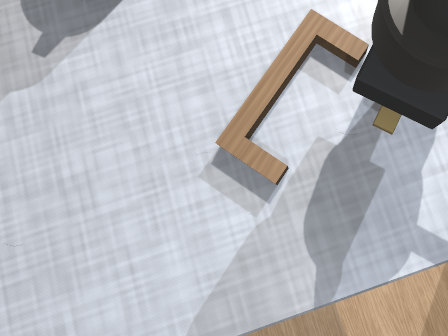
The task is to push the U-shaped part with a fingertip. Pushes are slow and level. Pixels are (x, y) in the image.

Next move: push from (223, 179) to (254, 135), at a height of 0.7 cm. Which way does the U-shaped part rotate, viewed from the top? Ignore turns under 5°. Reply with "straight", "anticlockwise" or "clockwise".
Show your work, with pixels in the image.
In the image, it goes mostly up.
The center of mass is at (284, 89).
The push's line passes through the center of mass.
Pushing up, through the center of mass, slides it with almost no turn.
Answer: straight
